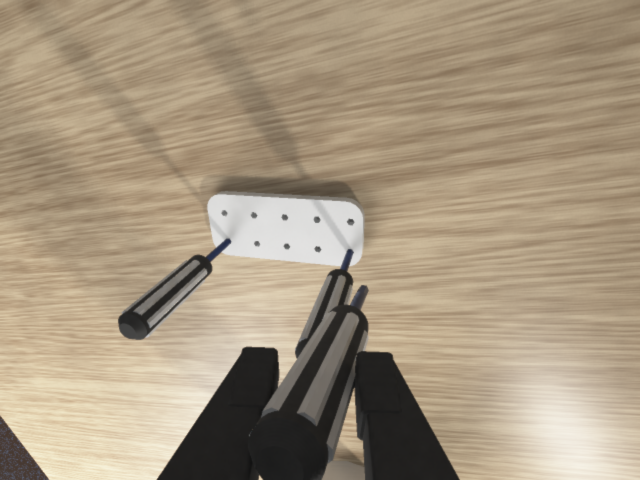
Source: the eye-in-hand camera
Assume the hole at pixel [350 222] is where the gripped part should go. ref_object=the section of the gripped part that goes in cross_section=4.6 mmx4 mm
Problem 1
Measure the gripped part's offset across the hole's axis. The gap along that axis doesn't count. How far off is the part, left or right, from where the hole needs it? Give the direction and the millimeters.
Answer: 16.8 mm right

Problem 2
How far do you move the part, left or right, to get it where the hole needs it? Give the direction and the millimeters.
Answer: 16.8 mm left

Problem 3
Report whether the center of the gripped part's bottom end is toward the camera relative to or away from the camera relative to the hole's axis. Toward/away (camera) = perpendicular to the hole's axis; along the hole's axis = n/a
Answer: away

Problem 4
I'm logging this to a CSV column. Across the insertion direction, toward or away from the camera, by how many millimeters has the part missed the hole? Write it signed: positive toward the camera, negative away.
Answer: -2.3

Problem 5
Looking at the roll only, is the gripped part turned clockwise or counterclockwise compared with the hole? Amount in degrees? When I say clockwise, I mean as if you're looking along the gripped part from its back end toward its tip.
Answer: Hard to tell from this view: somewhere between 27° clockwise and 7° counterclockwise. I'd look again from closer, or from another side.

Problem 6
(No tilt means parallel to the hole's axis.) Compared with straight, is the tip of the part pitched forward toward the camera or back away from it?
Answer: The tip is pitched back away from the camera.

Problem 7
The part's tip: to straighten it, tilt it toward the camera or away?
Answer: Toward, by 14°.

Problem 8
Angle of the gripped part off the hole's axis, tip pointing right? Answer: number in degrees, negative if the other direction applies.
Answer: 5

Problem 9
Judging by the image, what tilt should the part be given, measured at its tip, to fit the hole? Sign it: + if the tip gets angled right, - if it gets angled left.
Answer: -5°

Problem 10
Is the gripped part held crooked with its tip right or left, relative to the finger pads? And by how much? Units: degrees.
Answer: right, 14°
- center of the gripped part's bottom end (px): (363, 289)
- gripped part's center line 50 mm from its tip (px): (340, 339)
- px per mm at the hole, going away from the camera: 1.5
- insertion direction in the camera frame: [0.24, -0.42, 0.88]
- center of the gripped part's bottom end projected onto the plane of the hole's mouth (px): (376, 234)
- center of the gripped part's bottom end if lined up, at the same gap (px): (328, 272)
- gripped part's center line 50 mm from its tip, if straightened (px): (343, 375)
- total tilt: 15°
